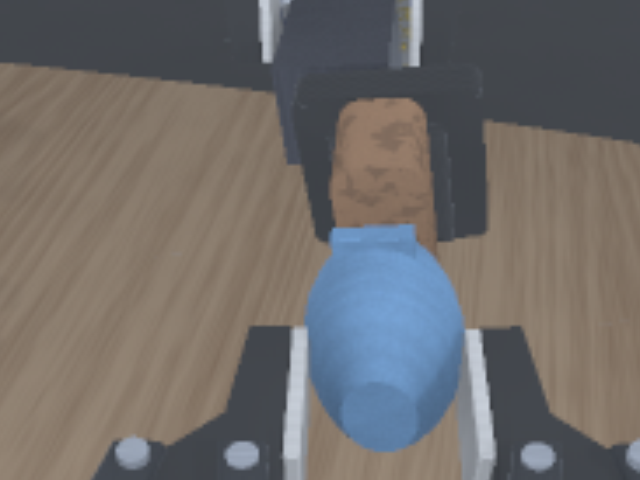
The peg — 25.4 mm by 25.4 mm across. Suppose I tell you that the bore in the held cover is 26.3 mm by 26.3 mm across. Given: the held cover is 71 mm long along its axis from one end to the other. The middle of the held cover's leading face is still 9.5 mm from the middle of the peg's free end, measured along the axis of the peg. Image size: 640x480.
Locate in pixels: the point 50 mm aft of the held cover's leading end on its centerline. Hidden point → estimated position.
(386, 319)
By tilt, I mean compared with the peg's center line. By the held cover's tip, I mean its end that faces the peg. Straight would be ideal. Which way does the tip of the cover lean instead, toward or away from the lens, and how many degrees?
Toward the lens, 2°
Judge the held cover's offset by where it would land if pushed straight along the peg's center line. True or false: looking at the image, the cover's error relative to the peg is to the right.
True
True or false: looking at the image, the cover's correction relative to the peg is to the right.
False
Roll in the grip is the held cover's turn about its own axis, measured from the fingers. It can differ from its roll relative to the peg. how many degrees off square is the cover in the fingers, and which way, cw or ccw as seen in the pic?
7° ccw
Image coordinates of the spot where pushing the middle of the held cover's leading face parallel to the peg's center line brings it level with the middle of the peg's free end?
(397, 117)
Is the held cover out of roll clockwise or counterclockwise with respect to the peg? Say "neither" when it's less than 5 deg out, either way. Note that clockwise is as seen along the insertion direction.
neither
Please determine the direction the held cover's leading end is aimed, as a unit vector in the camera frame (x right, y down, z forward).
[0.15, -0.65, 0.75]
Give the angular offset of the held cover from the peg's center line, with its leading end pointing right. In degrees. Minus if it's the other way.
-1
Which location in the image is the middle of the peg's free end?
(335, 116)
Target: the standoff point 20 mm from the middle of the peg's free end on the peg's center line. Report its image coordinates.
(326, 170)
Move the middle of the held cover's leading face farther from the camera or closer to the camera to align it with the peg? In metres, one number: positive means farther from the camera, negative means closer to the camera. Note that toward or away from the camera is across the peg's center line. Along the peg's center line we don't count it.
+0.0017
